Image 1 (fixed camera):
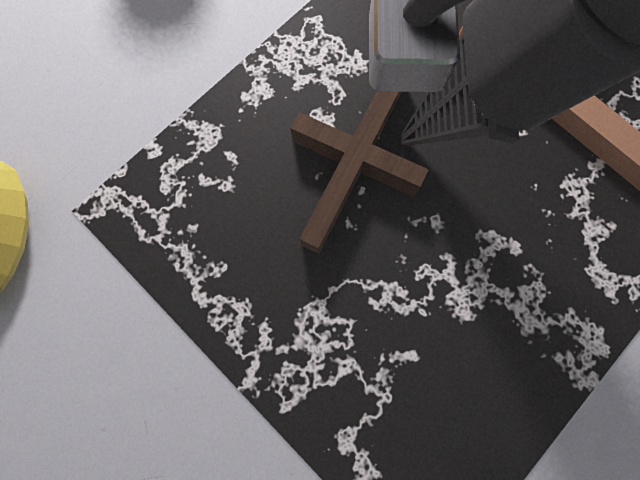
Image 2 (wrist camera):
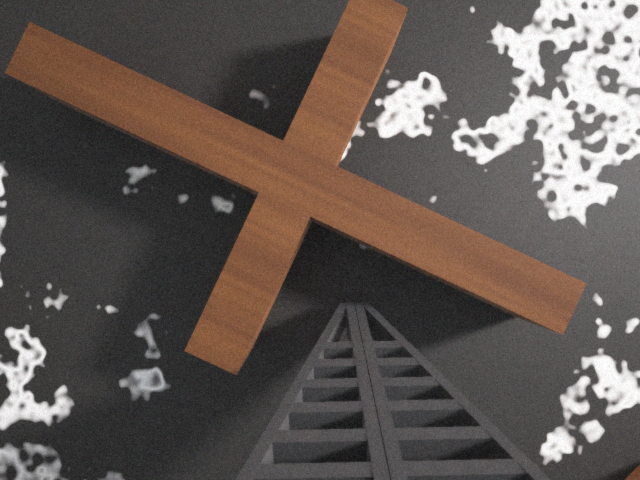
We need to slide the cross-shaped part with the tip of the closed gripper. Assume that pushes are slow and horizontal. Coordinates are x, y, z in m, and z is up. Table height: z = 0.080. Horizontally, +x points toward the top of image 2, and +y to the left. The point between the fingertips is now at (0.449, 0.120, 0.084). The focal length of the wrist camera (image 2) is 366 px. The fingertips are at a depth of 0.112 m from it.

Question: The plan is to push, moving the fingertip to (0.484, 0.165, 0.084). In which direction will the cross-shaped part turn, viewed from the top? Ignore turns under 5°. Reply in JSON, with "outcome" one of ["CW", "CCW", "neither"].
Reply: {"outcome": "CW"}

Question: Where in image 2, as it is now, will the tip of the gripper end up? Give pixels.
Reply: (207, 194)

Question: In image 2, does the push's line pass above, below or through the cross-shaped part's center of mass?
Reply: Below it

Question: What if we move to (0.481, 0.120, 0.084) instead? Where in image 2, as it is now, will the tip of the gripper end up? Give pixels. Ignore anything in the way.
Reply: (353, 206)

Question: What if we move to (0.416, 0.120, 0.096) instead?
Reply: (358, 439)

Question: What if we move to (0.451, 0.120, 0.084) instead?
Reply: (354, 302)
